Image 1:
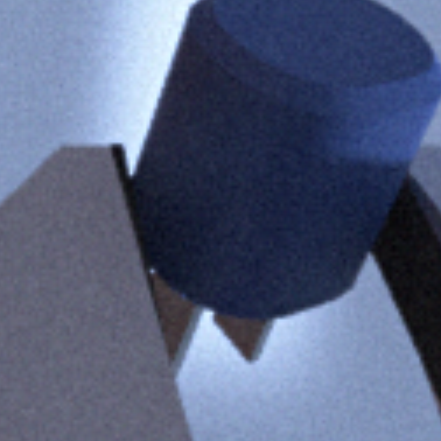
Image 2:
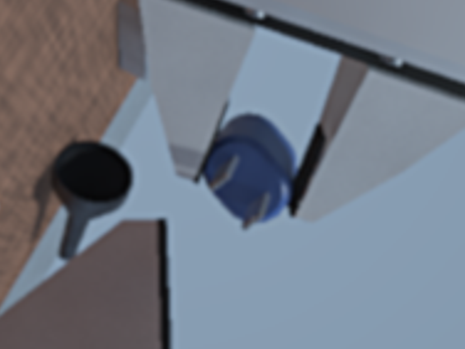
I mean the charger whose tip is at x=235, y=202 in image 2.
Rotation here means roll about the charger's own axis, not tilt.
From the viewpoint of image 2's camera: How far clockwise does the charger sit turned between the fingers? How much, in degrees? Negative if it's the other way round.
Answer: 29
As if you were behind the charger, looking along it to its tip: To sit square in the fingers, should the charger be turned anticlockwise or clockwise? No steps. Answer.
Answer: clockwise
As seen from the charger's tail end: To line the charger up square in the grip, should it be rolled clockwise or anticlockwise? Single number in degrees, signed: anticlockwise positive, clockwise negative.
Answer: -29
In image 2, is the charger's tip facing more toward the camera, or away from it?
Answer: toward
